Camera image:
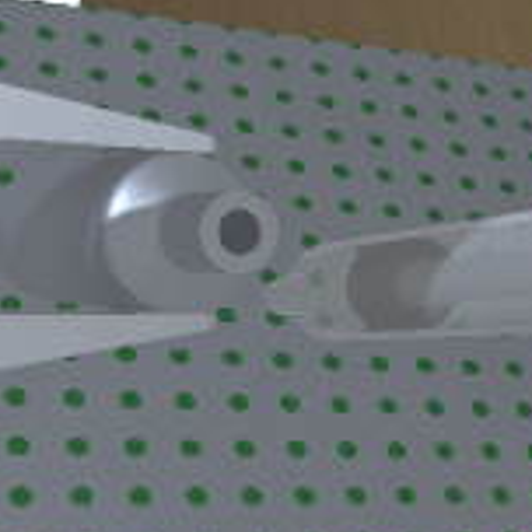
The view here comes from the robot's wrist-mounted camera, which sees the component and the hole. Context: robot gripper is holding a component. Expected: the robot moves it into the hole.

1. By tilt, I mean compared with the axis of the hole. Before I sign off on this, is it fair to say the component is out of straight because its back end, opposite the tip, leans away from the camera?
No
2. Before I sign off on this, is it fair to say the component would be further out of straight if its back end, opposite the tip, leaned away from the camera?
No
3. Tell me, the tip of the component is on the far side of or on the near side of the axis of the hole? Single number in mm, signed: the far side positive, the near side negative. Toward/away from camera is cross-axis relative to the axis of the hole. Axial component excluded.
+1
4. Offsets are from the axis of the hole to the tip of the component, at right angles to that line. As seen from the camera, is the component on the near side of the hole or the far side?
far
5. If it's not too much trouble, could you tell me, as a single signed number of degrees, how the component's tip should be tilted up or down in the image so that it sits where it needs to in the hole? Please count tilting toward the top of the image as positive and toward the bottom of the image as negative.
+4°
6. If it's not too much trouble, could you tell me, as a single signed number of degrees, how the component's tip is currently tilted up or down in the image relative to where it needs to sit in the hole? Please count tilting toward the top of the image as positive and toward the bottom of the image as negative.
-4°
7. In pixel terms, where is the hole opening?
[239, 232]
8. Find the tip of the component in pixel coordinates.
[281, 296]
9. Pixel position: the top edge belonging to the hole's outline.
[240, 209]
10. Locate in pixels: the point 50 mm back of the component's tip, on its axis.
[480, 277]
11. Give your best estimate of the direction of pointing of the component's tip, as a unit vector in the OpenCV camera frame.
[-0.55, 0.05, 0.83]
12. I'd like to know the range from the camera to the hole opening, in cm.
21.4 cm
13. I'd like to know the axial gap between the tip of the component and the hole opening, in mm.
10 mm
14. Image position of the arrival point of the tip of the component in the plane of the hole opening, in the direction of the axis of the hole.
[246, 294]
